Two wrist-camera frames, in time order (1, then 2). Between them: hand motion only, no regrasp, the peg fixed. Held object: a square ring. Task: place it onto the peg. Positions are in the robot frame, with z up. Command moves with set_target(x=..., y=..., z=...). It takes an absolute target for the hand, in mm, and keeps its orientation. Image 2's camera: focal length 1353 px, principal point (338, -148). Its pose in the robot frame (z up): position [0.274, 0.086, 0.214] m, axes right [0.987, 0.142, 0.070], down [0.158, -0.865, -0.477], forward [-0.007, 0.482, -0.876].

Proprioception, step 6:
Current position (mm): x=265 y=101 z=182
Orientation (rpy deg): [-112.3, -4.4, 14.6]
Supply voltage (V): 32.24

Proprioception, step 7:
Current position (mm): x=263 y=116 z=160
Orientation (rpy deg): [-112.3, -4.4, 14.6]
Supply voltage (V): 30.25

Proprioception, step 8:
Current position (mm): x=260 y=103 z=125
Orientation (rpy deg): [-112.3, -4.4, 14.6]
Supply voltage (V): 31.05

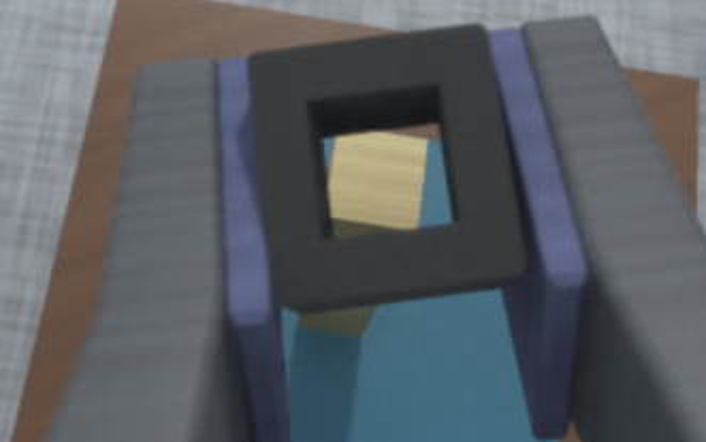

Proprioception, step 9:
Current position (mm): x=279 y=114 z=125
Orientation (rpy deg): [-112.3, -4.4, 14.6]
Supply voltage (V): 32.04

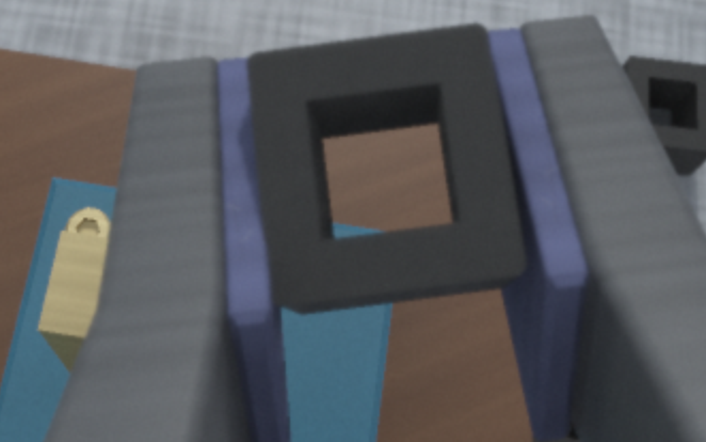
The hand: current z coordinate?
125 mm

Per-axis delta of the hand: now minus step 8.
x=19 y=11 z=0

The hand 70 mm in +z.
set_target(x=279, y=114, z=195)
